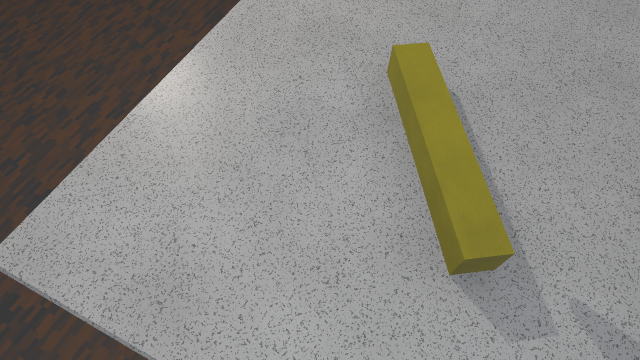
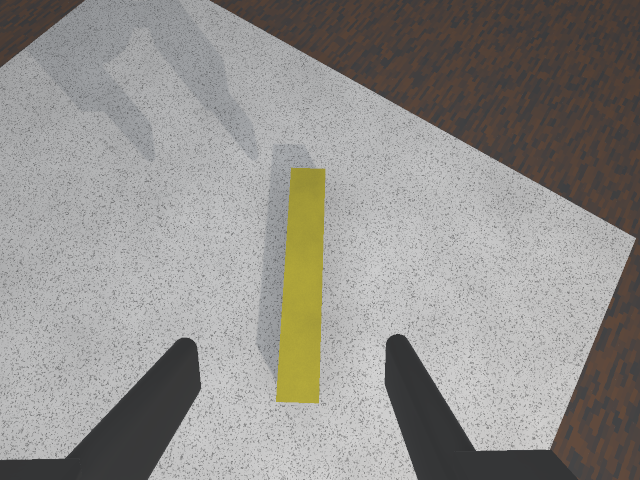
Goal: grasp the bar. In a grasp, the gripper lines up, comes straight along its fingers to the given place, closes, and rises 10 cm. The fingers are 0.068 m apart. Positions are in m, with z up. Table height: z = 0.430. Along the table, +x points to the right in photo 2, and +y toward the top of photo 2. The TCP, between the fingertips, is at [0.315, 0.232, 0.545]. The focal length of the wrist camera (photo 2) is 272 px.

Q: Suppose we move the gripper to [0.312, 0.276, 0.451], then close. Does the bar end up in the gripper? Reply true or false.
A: true

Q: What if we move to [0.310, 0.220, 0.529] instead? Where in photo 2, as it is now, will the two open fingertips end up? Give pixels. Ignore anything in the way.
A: [200, 393] and [366, 390]
